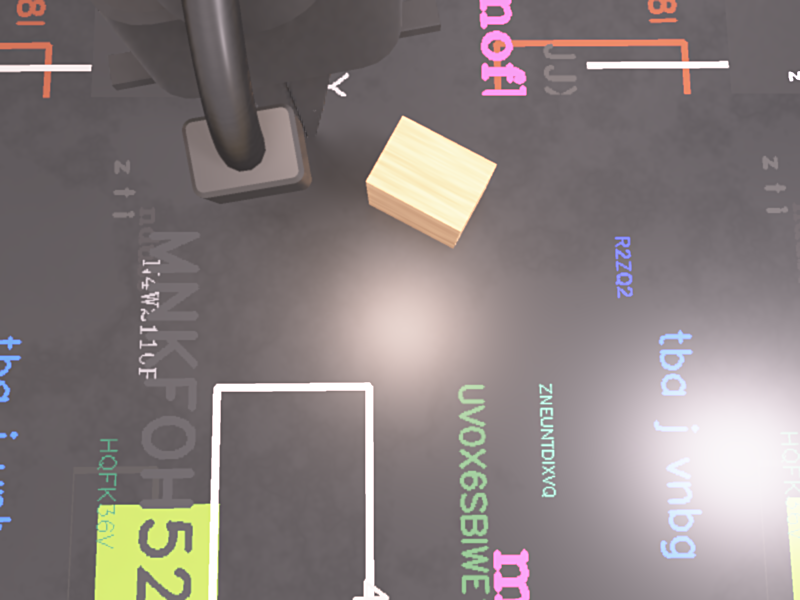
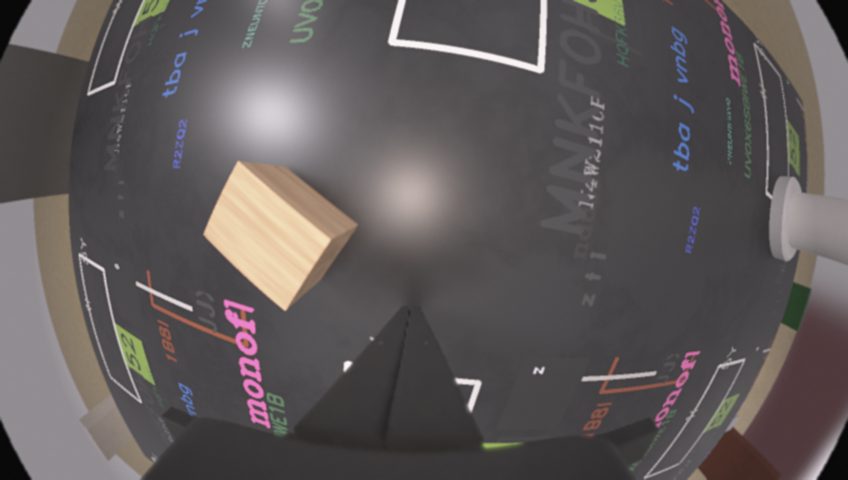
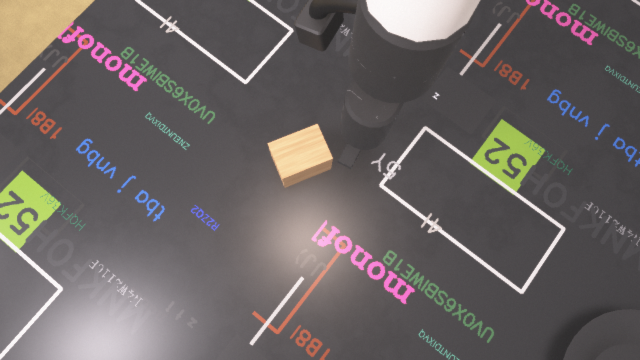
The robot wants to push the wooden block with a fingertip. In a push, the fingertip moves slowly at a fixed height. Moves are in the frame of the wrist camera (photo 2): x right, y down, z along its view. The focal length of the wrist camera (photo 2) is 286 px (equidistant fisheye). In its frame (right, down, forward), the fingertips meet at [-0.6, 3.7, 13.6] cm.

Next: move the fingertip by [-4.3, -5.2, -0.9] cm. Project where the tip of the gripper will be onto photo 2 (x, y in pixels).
[318, 207]

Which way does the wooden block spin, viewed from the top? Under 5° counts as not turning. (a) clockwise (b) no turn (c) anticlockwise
c
